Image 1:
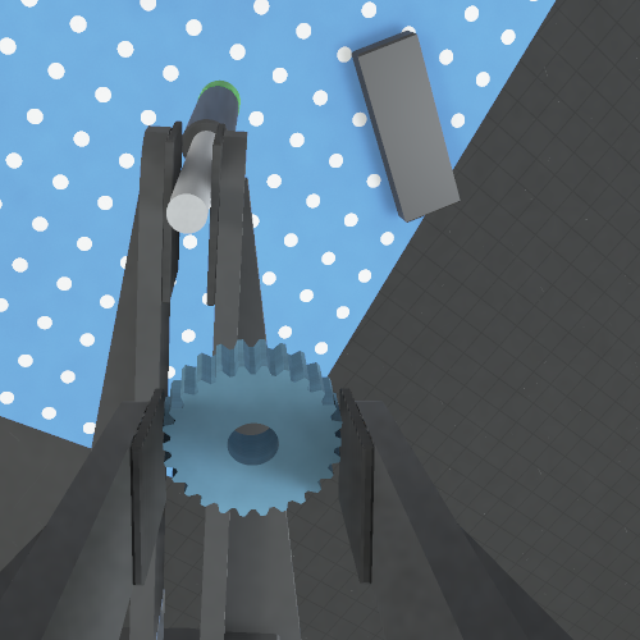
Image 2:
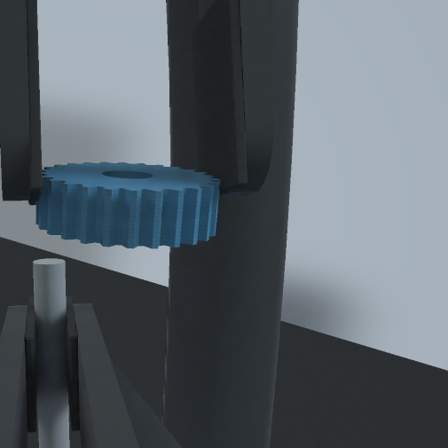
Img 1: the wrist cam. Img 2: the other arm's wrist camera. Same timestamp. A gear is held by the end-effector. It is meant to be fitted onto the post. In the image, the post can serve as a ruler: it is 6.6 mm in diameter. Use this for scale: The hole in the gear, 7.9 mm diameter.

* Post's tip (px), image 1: (186,213)
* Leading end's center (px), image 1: (251,414)
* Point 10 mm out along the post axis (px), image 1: (181,231)
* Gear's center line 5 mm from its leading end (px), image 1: (252,433)
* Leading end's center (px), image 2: (124,224)
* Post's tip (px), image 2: (48,261)
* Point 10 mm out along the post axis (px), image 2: (47,212)
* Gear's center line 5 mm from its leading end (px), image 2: (126,193)
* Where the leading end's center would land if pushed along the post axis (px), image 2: (125,293)
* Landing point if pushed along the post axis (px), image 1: (252,384)
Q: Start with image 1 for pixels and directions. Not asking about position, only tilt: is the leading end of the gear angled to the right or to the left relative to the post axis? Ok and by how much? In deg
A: Left, 3.5 degrees
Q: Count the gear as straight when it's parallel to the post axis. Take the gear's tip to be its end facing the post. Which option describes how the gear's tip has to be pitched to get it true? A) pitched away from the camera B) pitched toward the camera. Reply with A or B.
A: A
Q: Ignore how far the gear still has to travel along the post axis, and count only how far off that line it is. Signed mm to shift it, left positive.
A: 14.0 mm
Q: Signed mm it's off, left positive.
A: -14.0 mm
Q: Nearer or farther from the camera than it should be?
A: farther
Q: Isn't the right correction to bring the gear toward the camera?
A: Yes
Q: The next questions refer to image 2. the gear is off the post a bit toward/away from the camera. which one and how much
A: toward, 28.7 mm
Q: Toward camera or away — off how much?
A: 28.7 mm toward the camera.
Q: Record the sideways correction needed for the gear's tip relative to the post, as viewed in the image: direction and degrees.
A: Right, 3.4°
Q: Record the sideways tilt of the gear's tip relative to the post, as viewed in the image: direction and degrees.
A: Left, 3.4°
